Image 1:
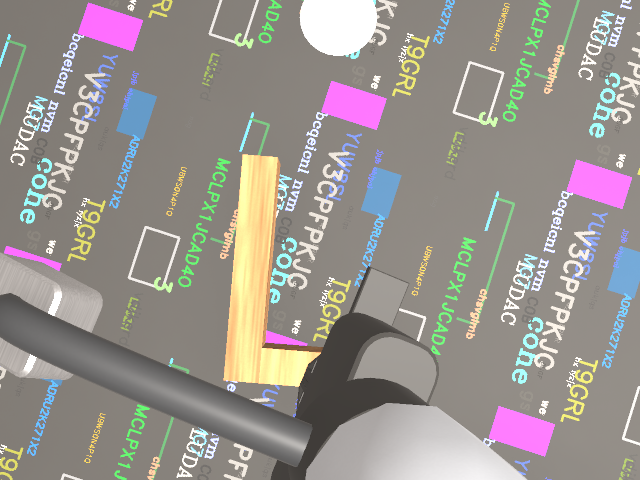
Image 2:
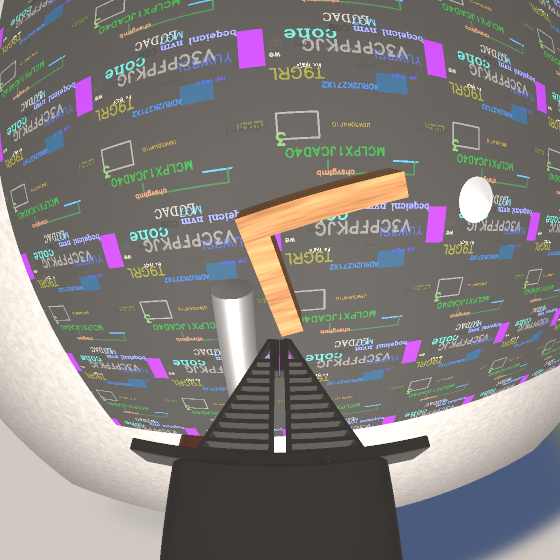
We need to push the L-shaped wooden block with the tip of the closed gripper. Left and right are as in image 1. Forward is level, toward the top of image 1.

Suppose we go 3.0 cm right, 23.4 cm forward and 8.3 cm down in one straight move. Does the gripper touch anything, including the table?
No
